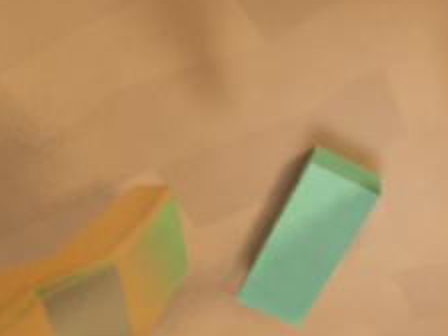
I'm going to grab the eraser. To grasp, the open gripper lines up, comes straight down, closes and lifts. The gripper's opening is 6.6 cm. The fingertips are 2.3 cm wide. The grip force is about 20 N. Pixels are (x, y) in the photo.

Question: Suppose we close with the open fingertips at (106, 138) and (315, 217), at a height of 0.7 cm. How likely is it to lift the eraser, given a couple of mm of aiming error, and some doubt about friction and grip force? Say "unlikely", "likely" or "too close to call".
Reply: unlikely
